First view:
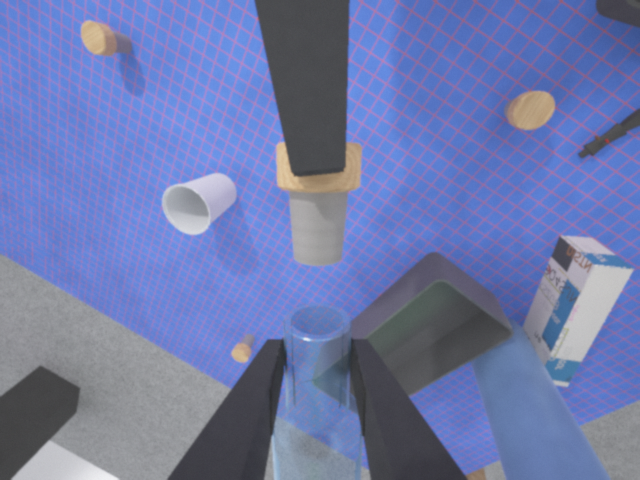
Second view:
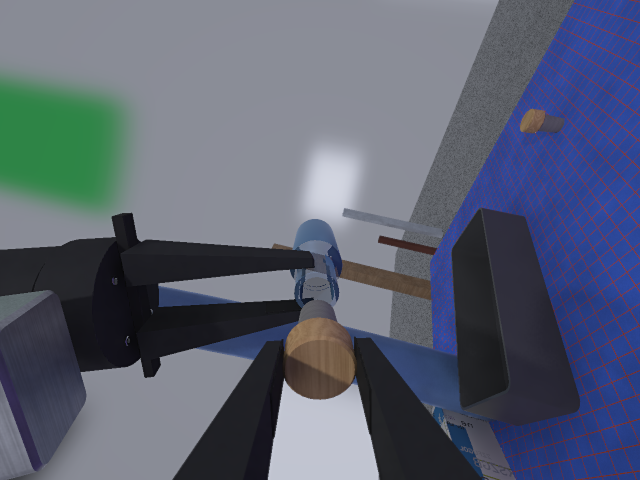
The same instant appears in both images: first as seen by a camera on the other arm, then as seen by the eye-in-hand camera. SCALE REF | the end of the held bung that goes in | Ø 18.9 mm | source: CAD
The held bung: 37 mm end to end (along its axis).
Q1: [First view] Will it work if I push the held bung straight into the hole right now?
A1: Yes. It's lined up and straight, so push it straight in.
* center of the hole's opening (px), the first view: (317, 319)
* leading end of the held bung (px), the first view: (317, 257)
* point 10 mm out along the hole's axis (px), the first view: (317, 294)
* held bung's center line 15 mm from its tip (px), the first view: (318, 214)
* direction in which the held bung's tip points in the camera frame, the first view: [-0.01, 0.96, 0.27]
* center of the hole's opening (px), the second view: (316, 293)
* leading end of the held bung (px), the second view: (317, 315)
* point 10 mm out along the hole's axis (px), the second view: (317, 301)
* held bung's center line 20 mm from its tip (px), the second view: (318, 340)
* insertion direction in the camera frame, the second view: [0.00, -0.24, 0.97]
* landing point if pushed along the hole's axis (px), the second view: (316, 293)
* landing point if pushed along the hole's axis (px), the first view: (317, 319)
